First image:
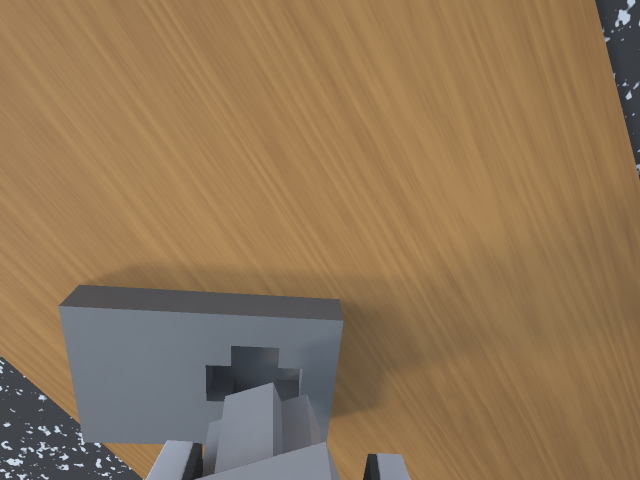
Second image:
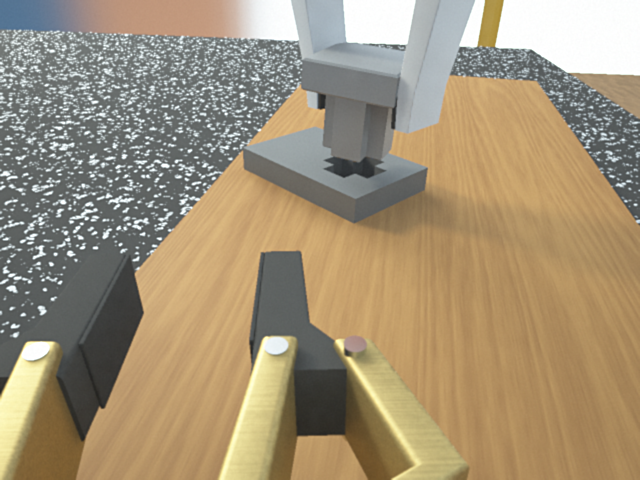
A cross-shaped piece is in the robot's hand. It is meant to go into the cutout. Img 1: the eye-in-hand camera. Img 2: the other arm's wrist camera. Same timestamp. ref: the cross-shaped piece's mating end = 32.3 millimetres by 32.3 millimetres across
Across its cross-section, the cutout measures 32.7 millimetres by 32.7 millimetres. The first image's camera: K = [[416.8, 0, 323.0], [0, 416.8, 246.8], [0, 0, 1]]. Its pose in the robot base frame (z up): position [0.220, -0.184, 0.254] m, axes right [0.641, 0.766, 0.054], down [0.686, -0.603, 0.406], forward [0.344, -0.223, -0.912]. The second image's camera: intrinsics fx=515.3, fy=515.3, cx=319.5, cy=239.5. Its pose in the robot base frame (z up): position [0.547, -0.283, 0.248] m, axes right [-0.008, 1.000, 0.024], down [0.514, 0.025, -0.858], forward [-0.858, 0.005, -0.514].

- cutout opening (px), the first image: (253, 385)
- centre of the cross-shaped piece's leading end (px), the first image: (265, 423)
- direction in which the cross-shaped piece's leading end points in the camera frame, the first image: [-0.11, -0.41, 0.91]
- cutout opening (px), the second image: (354, 165)
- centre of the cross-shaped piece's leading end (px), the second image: (356, 148)
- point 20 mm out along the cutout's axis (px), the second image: (356, 129)
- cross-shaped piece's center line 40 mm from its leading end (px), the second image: (365, 70)
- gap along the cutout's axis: 12 mm
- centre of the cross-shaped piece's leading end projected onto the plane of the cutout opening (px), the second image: (355, 170)
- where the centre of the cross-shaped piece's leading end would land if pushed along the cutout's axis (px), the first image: (268, 396)
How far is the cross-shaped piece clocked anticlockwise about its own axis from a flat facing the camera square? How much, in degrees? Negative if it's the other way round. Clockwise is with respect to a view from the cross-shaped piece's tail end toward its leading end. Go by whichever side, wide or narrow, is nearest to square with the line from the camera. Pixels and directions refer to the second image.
-19
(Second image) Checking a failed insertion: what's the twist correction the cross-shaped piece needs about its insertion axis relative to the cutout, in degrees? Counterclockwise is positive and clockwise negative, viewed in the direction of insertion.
-21°
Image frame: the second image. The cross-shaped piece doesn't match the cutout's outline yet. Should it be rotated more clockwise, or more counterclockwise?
It should be rotated more clockwise.
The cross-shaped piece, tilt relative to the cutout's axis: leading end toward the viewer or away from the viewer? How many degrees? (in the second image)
away, 2°
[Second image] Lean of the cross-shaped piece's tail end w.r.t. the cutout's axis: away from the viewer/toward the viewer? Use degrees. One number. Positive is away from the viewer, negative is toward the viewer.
-2
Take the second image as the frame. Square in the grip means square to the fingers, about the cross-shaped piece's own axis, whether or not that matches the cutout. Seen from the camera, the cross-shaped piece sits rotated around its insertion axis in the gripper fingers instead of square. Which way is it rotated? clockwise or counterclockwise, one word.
counterclockwise
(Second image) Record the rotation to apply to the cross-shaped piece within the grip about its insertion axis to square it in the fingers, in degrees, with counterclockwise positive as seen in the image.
-21°
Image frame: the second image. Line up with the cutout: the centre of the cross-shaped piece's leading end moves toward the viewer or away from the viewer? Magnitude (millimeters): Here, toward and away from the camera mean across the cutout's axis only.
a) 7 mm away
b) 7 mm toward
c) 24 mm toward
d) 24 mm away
a
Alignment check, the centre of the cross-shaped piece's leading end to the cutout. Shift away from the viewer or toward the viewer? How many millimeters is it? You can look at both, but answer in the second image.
away, 7 mm
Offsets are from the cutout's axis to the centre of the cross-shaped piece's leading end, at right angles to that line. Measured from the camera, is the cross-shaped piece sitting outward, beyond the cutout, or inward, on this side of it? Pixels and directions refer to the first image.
Outward
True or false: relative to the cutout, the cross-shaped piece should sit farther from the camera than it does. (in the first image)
False
